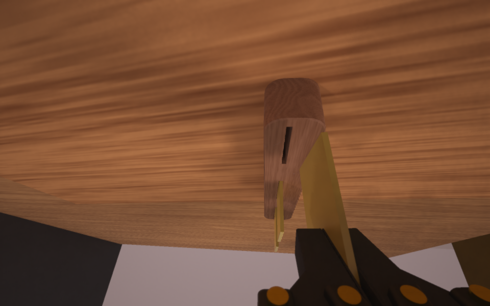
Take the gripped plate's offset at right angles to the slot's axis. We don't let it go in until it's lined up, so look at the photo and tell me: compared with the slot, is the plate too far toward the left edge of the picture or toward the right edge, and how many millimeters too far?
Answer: Toward the right edge, 10.9 mm
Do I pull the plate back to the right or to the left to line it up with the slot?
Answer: left
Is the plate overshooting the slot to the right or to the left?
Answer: right
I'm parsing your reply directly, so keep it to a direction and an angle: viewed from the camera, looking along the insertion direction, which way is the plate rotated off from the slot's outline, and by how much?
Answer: clockwise 5°
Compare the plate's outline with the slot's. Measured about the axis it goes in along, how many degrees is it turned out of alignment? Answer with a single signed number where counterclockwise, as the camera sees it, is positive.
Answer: -5 degrees
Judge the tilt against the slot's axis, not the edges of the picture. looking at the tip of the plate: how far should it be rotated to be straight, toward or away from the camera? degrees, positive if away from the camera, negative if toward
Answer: +5°
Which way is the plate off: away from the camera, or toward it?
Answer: toward
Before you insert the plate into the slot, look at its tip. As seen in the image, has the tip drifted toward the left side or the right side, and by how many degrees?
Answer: The left side, 3 degrees
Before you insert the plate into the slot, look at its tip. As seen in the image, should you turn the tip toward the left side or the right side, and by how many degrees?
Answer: The right side, 3 degrees
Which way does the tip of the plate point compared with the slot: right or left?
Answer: Left
